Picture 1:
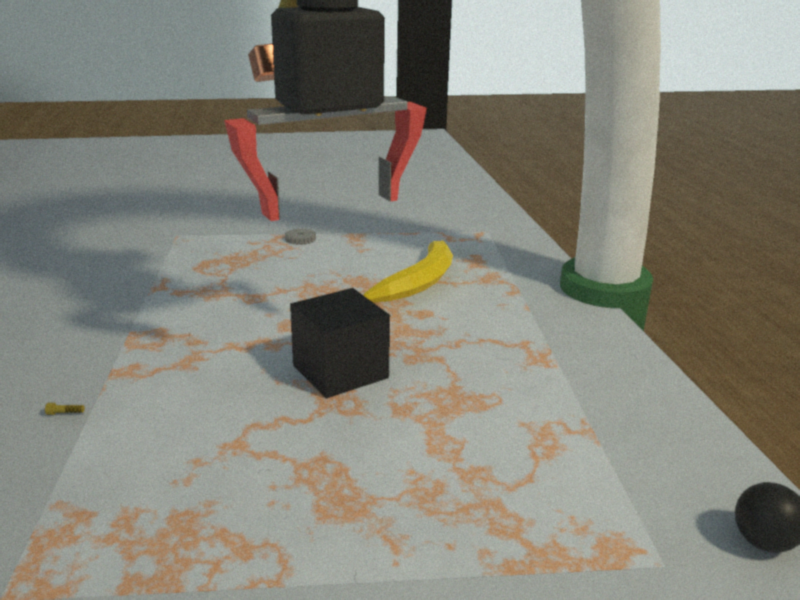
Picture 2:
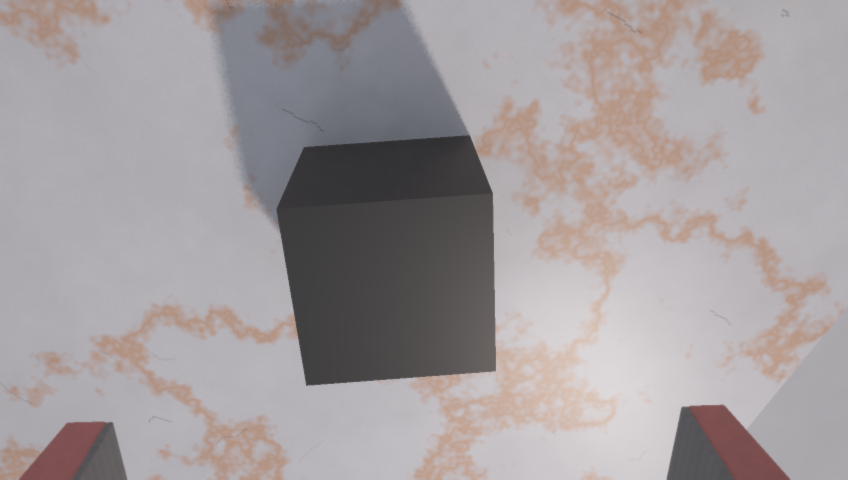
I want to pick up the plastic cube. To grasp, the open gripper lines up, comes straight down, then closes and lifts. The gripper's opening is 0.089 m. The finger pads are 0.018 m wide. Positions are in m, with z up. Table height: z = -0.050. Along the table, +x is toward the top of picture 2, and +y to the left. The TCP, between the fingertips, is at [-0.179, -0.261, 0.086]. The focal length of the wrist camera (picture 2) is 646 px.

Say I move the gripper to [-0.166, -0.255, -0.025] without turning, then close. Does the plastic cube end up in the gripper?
Yes.

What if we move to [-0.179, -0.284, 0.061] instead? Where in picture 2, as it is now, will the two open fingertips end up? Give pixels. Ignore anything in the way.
[291, 369] and [735, 358]

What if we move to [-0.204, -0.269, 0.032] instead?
[259, 382] and [607, 374]

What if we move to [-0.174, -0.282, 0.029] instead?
[301, 270] and [670, 263]
